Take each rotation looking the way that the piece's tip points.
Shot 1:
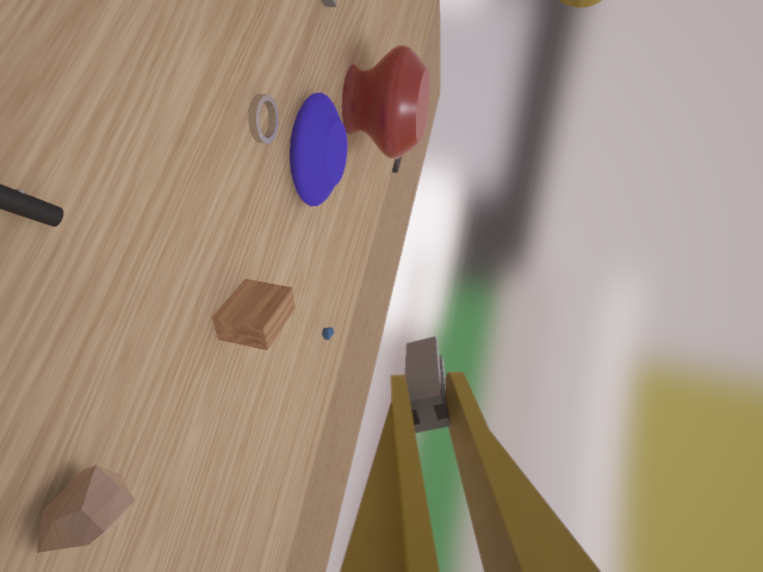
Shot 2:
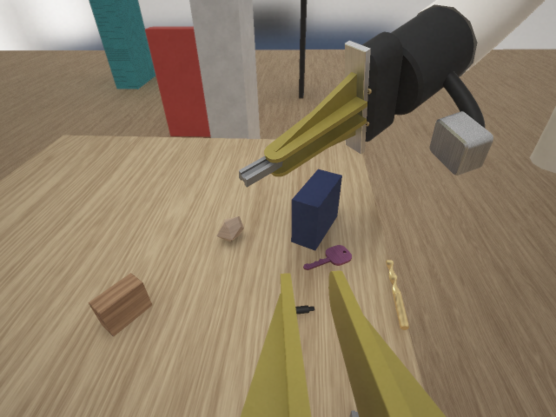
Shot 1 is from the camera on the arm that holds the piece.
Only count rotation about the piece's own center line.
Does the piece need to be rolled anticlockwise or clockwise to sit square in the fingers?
Clockwise
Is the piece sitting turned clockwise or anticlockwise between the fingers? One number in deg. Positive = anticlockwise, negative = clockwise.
15
